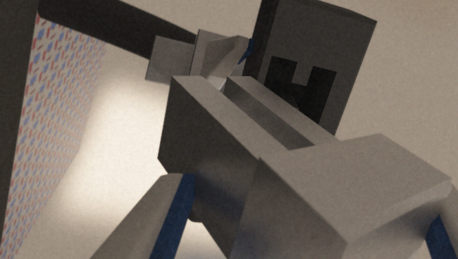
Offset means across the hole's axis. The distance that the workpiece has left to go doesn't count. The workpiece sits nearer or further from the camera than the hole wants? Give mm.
Nearer, 10.9 mm.

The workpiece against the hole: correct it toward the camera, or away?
away

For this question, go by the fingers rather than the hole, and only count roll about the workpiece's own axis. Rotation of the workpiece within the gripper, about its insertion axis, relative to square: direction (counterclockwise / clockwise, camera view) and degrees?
clockwise, 22°

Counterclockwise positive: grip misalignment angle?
-22°

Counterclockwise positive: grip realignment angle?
+22°

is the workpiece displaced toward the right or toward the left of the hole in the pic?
toward the left

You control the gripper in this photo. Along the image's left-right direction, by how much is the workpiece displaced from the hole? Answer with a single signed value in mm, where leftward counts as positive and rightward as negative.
+24.5 mm

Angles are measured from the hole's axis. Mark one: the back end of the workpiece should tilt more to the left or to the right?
left

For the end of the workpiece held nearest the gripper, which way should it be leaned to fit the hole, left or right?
left

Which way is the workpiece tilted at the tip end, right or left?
Left

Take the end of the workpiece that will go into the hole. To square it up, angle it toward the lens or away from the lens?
Away from the lens
